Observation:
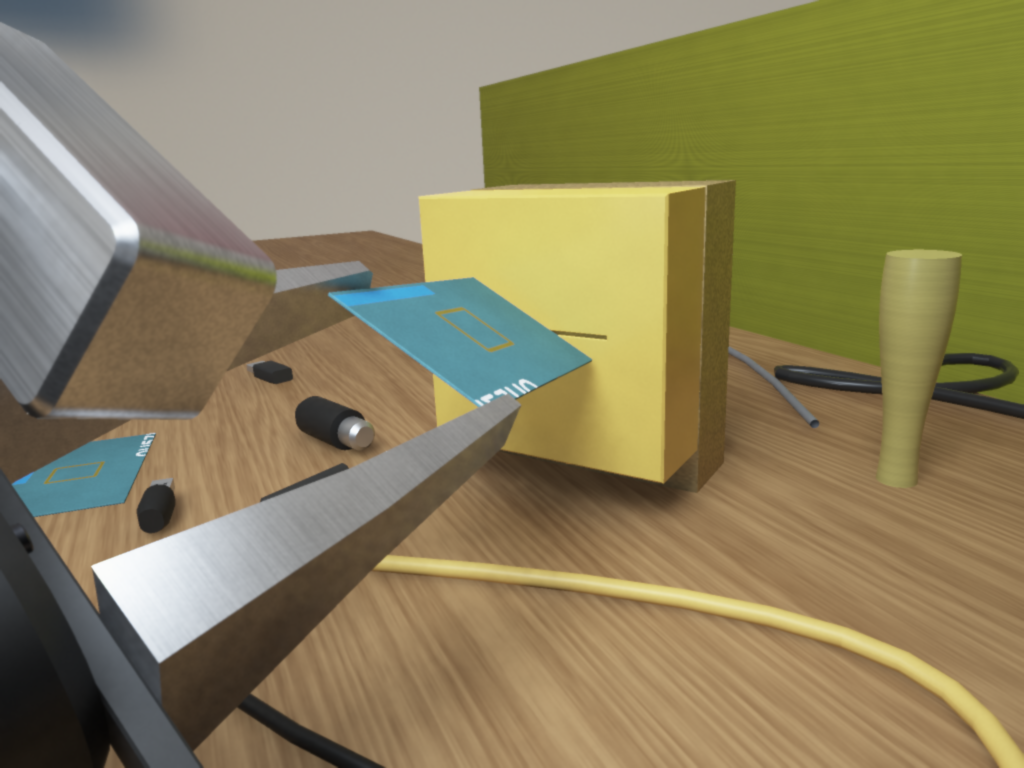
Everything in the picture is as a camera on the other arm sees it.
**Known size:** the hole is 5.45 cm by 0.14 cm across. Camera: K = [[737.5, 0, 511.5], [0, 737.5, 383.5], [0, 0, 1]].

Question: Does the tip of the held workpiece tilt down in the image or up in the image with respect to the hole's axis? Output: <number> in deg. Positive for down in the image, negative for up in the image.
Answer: +2

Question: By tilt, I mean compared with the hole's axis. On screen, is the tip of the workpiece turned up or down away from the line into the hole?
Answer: down

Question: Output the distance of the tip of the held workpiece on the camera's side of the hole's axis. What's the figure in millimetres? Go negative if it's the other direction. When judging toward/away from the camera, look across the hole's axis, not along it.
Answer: +2

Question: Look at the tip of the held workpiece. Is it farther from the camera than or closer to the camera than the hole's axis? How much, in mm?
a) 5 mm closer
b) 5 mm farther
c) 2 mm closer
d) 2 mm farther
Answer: c

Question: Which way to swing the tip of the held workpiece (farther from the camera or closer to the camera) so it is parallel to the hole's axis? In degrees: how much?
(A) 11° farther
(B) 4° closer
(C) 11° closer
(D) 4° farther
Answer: C

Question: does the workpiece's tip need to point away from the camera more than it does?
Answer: no

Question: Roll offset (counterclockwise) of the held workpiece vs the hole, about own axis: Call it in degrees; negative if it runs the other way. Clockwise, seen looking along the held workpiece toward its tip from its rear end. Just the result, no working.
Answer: -30

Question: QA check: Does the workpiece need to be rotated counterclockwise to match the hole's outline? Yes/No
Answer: Yes

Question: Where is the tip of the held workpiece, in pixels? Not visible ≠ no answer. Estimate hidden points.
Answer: [531, 318]

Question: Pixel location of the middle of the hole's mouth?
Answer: [538, 331]

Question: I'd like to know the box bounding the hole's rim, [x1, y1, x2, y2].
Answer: [479, 323, 604, 339]

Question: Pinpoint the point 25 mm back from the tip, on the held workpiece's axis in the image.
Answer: [503, 325]

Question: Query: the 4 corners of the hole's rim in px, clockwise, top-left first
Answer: [479, 323], [604, 335], [604, 339], [480, 327]

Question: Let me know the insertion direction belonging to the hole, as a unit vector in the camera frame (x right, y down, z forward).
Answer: [0.54, -0.27, 0.79]

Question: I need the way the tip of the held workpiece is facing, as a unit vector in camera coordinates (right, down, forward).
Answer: [0.40, -0.18, 0.90]

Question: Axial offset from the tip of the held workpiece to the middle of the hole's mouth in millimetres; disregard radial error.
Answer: 4 mm

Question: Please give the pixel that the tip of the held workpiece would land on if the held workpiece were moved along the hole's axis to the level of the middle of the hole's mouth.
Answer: [537, 316]

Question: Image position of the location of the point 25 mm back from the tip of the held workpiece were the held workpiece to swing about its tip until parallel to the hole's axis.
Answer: [492, 333]

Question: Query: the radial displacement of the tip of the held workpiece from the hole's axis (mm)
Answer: 6
